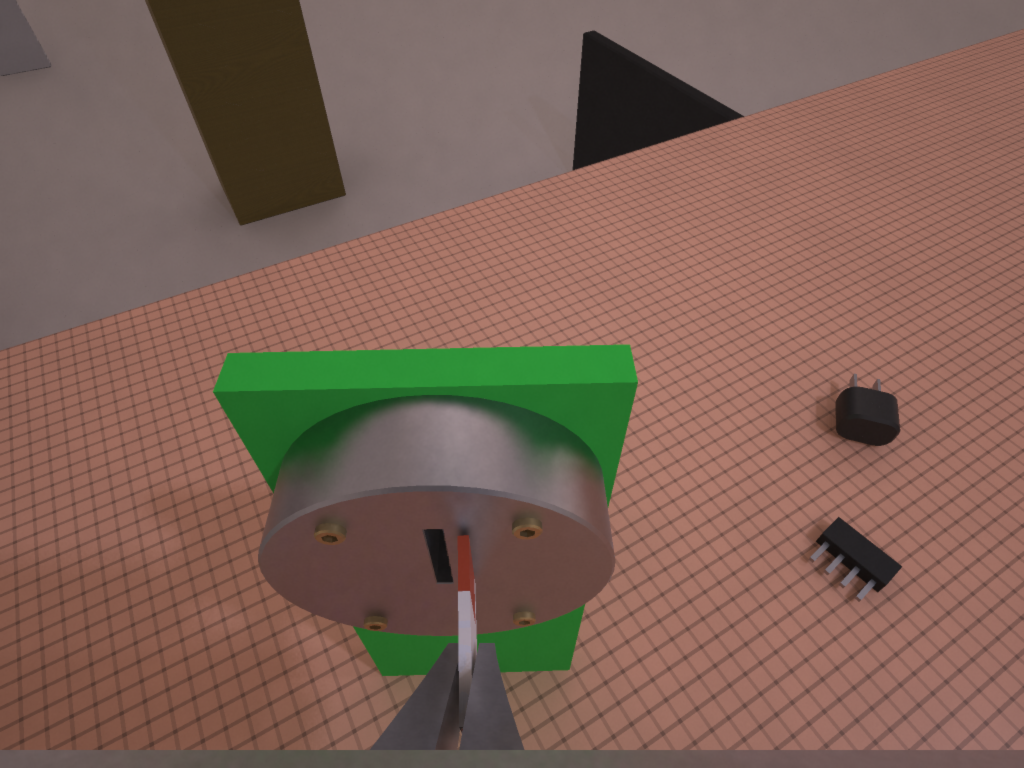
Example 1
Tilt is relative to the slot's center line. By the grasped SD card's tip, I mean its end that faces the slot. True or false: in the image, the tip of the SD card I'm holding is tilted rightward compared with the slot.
False
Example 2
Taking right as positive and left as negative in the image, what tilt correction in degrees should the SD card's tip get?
2°
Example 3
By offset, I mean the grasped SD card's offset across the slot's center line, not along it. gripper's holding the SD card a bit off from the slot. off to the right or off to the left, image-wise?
to the right
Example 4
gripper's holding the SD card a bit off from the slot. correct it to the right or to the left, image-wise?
to the left
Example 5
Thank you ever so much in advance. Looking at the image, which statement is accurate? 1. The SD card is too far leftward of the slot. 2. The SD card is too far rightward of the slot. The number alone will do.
2
